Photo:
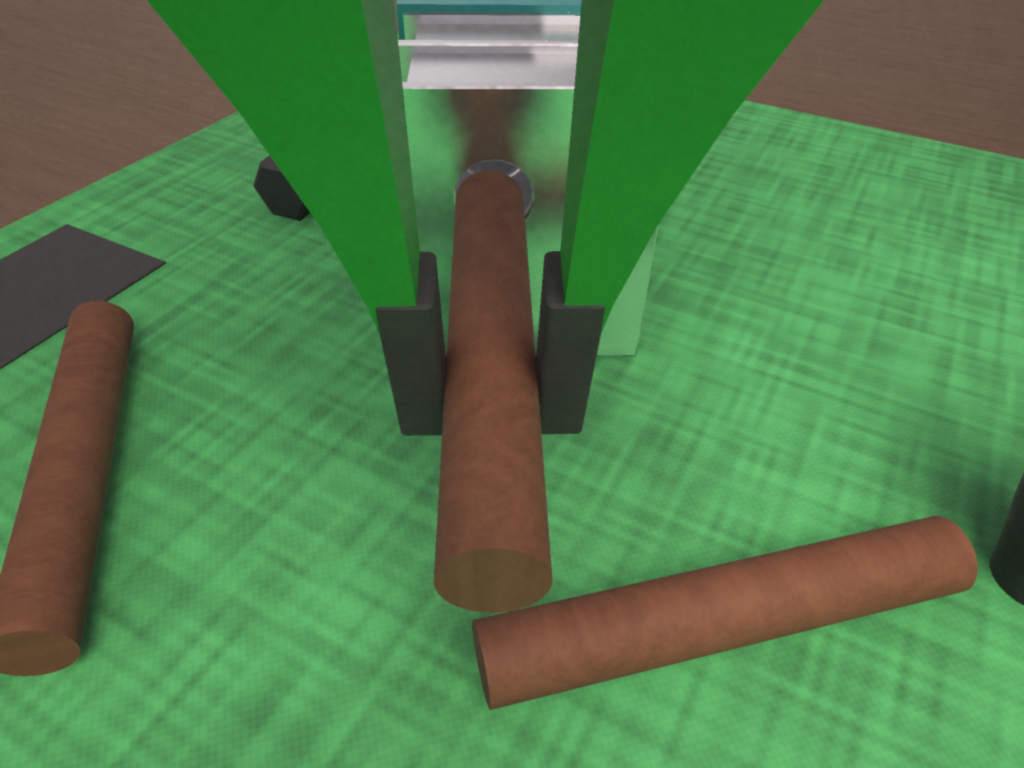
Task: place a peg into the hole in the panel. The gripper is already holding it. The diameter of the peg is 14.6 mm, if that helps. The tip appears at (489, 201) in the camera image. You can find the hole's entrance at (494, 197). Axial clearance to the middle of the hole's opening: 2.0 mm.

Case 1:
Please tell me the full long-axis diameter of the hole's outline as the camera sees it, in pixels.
77 px
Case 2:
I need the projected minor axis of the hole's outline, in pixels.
69 px
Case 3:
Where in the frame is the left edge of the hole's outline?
(455, 197)
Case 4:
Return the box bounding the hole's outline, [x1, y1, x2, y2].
[455, 161, 532, 230]
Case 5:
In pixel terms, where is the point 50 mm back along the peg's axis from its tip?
(491, 356)
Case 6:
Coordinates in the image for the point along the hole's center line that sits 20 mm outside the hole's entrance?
(494, 248)
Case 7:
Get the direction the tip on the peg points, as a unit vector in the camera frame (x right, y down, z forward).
[-0.03, -0.69, 0.73]
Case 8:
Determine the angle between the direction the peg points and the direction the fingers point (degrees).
76.9°
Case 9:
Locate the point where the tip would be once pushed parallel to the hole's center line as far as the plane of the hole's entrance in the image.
(489, 197)
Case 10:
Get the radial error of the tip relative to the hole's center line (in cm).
0.1 cm
